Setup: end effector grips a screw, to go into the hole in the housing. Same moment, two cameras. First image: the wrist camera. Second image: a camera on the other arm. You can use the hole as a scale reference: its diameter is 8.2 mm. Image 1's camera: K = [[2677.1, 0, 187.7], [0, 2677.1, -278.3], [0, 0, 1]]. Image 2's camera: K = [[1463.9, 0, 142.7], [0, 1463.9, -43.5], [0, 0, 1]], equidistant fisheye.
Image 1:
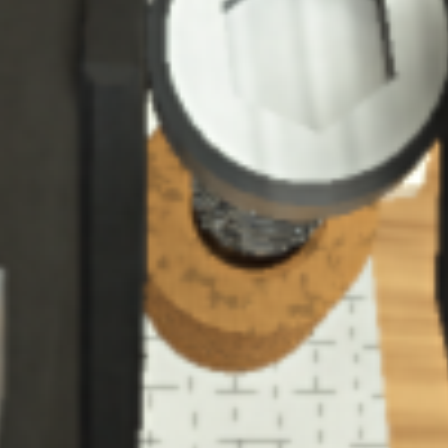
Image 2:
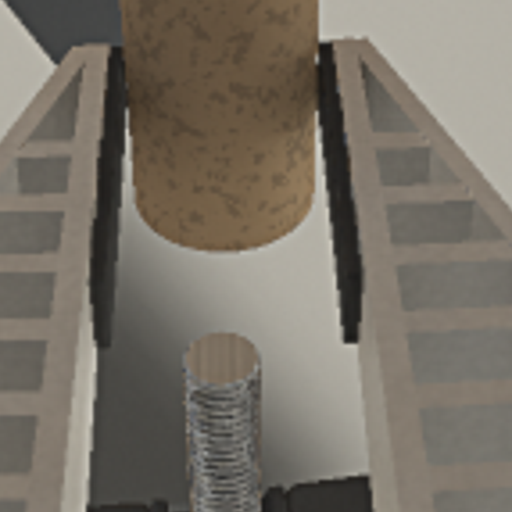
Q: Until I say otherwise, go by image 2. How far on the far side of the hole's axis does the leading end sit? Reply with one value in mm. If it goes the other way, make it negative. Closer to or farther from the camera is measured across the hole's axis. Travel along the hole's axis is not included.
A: 1.3

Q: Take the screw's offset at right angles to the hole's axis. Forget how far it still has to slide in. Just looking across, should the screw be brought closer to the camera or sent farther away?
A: closer

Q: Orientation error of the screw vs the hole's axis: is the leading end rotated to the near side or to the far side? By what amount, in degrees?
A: 0.0°

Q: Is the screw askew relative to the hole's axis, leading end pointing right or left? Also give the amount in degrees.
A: left, 0.2°

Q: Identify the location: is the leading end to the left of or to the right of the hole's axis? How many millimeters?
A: left, 0.5 mm
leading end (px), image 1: (260, 185)
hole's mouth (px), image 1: (254, 205)
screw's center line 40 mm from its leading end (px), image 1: (295, 77)
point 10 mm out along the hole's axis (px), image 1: (259, 187)
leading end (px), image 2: (221, 357)
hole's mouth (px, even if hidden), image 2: (224, 190)
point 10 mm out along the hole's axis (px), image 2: (225, 270)
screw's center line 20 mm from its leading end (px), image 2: (224, 478)
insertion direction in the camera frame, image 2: [-0.05, -0.85, -0.53]
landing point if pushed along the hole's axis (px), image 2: (217, 181)
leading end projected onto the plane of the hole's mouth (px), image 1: (248, 226)
